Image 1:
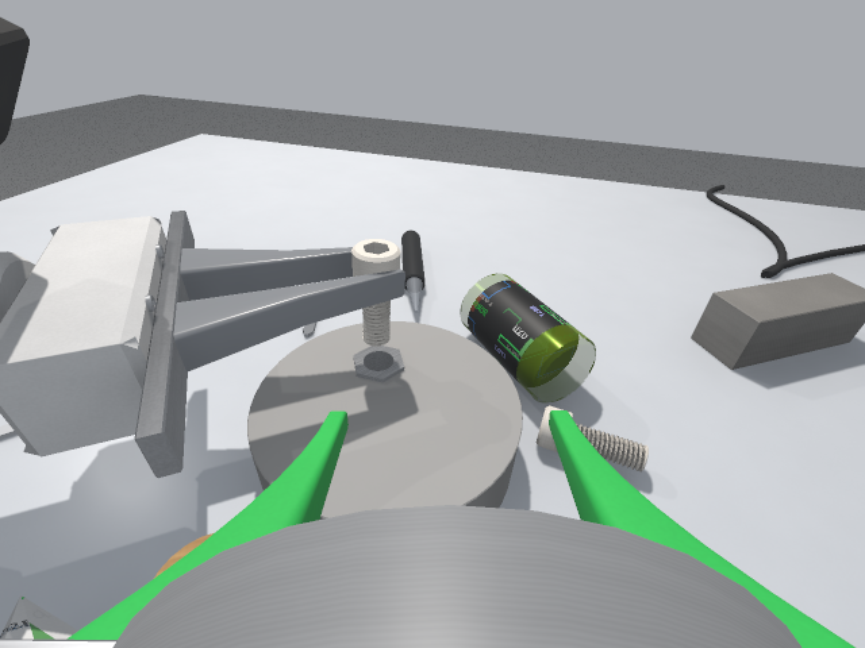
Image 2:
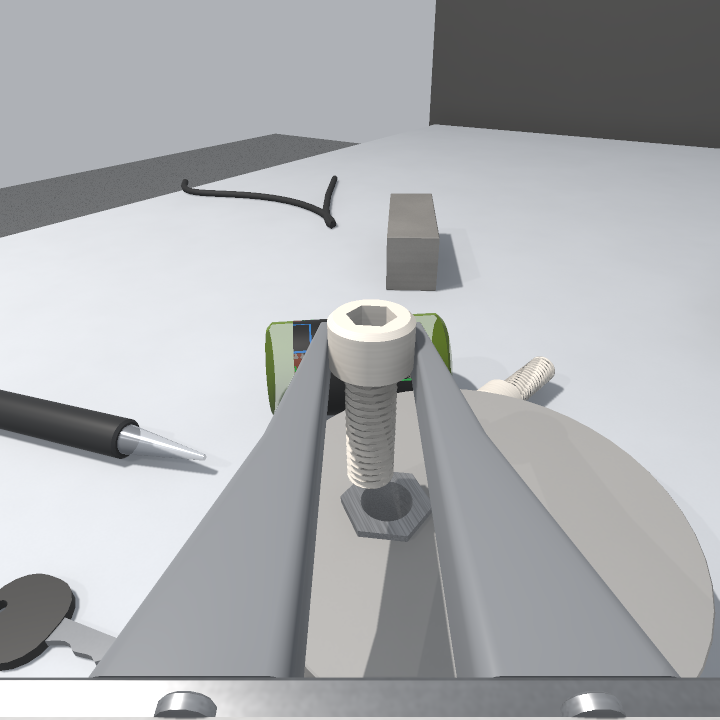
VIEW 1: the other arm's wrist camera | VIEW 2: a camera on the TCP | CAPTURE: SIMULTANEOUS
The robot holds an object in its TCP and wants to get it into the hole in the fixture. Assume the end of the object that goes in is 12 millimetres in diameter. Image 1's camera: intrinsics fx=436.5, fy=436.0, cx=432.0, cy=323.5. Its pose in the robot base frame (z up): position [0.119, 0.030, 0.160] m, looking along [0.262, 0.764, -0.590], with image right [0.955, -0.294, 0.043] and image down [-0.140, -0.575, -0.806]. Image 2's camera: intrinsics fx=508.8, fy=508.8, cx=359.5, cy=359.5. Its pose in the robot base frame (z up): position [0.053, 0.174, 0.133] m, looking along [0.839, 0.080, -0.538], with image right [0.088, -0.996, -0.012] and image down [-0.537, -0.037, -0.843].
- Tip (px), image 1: [376, 338]
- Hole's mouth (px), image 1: [378, 360]
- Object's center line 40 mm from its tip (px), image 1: [376, 257]
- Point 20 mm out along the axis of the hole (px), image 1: [377, 324]
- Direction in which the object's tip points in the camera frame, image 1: [-0.07, 0.81, 0.59]
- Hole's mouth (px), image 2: [386, 500]
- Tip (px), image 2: [370, 473]
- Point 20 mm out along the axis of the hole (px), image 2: [387, 442]
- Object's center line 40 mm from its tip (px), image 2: [371, 332]
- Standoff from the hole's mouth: 9 mm
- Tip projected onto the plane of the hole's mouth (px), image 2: [370, 498]
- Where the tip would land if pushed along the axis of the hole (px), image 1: [377, 354]
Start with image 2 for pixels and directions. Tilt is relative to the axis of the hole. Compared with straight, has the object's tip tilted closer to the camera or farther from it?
Closer to the camera.
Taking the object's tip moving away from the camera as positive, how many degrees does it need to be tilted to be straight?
2°
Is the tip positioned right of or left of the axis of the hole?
Left
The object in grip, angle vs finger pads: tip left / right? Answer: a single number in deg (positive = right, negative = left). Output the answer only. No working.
0
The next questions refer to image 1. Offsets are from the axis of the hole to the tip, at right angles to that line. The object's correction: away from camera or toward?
Toward the camera.
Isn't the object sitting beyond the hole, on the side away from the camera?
Yes
